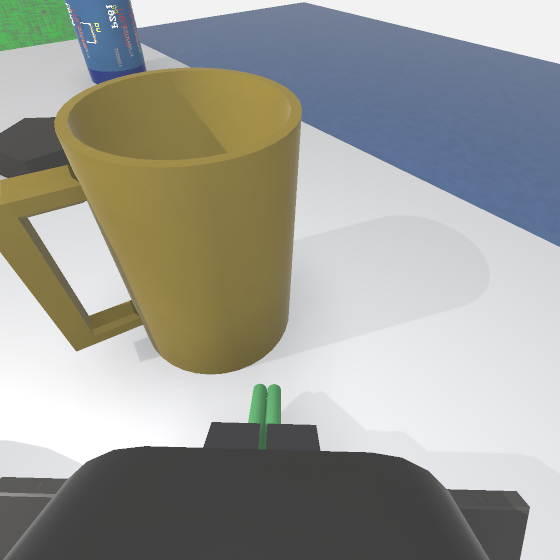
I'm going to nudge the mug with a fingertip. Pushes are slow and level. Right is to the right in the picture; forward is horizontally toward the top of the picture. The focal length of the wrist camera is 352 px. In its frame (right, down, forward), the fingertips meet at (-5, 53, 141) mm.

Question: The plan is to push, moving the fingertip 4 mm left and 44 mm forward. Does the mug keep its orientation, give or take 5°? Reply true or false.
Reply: false

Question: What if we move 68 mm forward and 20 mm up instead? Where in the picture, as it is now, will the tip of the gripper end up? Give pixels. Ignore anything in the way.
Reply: (269, 258)

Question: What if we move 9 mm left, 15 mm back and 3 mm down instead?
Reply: (242, 453)
